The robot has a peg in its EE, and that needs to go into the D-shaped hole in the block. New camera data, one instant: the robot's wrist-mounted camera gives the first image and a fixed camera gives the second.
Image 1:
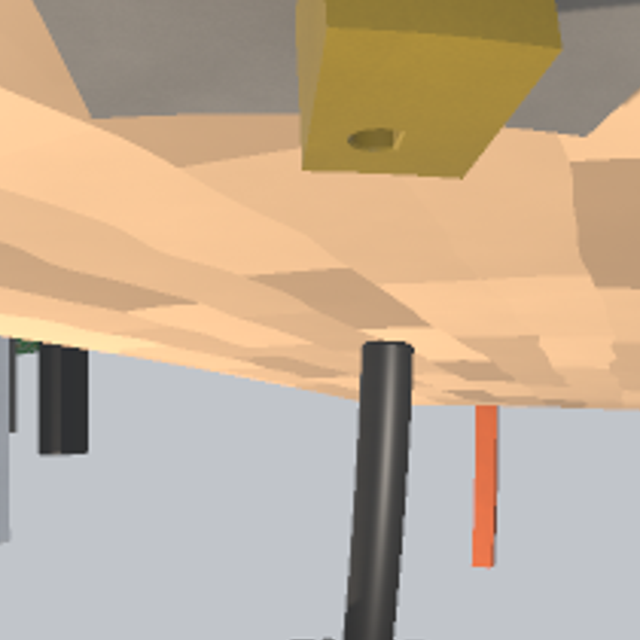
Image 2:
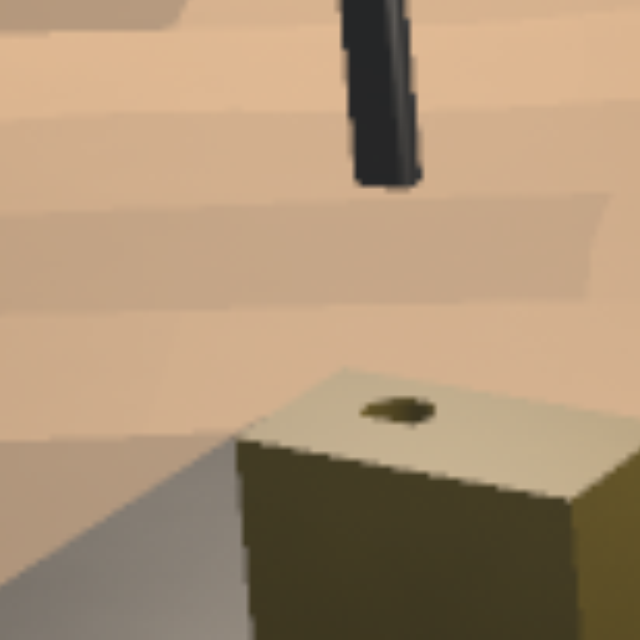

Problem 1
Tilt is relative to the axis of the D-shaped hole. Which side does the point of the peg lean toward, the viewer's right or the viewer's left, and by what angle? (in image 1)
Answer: The viewer's right, 3°

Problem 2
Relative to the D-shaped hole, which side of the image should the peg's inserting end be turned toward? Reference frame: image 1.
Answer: Left

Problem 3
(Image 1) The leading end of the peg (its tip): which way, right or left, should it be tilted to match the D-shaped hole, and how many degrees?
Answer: Left, 3°

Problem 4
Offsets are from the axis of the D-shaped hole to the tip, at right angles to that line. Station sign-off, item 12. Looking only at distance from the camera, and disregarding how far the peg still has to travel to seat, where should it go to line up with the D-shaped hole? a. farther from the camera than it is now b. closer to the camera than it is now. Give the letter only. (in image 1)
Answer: a
